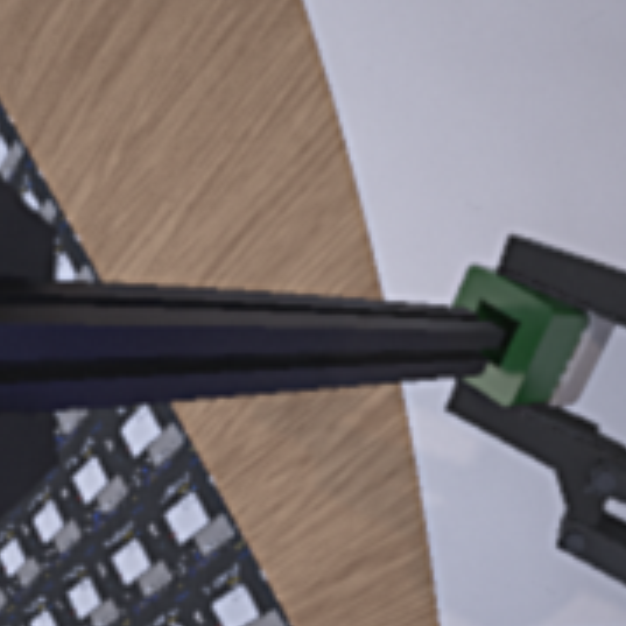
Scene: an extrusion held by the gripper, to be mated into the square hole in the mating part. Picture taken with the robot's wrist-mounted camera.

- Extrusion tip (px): (474, 341)
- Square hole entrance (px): (489, 333)
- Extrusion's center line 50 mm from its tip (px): (334, 341)
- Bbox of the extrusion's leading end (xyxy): [444, 306, 505, 376]
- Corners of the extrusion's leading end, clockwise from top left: (465, 306), (505, 332), (482, 376), (444, 350)
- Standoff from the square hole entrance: 6.1 mm
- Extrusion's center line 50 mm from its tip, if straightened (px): (314, 334)
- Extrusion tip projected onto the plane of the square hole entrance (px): (488, 342)

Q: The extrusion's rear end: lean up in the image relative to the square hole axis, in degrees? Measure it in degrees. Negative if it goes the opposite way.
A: -1

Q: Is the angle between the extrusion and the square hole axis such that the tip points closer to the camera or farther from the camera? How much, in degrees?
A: Farther, 4°

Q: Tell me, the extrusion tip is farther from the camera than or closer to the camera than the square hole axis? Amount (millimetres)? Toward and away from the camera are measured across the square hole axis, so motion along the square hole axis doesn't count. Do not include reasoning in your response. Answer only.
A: Farther, 0.3 mm
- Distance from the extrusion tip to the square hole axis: 1.8 mm
